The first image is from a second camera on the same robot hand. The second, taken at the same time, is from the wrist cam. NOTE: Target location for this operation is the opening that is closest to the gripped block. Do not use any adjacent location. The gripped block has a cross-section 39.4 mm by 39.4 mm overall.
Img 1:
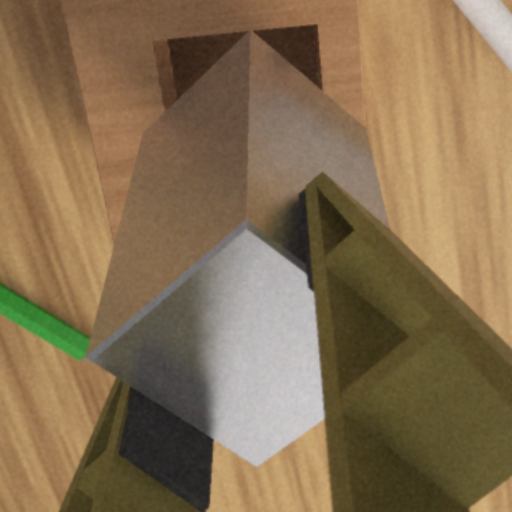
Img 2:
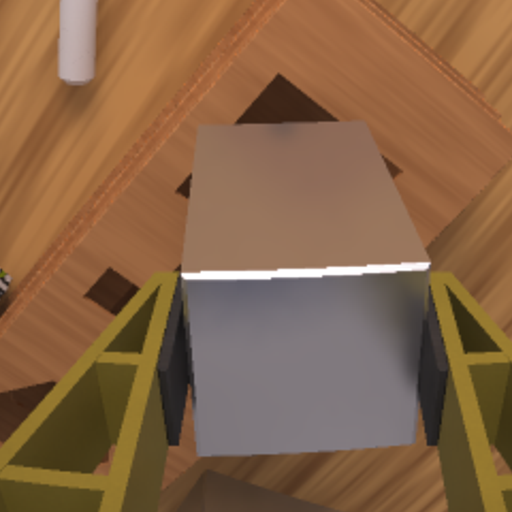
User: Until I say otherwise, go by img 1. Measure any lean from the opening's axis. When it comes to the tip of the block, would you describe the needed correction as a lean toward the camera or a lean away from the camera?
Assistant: Away

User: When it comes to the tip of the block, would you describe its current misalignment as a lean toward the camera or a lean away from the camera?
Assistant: Toward

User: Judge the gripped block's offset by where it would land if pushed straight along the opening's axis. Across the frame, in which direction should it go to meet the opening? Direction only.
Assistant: left
